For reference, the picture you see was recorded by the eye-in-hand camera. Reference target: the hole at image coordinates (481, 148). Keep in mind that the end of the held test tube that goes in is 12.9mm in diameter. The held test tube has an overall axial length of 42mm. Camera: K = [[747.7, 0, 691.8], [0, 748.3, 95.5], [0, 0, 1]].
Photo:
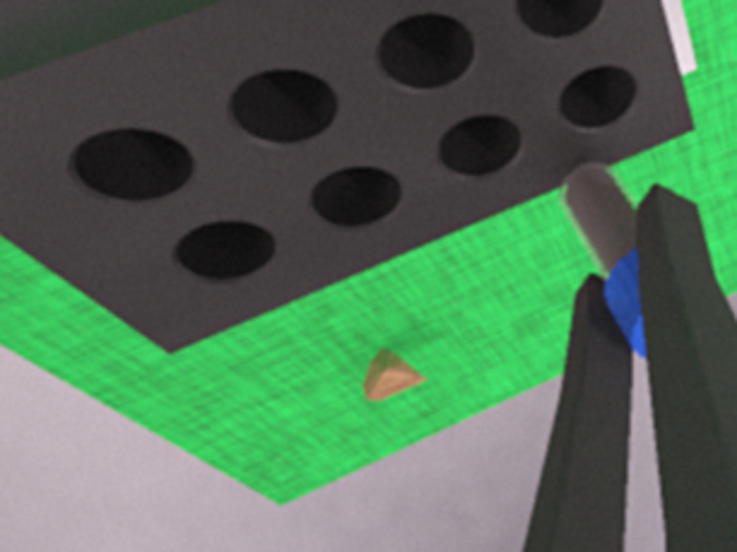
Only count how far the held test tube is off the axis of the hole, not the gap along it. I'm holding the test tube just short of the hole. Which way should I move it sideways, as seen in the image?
Left.

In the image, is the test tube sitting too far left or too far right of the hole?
Right

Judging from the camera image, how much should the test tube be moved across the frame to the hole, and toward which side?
17.3 mm toward the left

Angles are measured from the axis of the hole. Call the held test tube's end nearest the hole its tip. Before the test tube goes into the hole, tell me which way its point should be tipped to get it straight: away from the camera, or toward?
Toward

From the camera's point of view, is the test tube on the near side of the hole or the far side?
The far side.

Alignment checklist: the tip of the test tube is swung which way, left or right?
left

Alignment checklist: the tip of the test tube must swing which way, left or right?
right
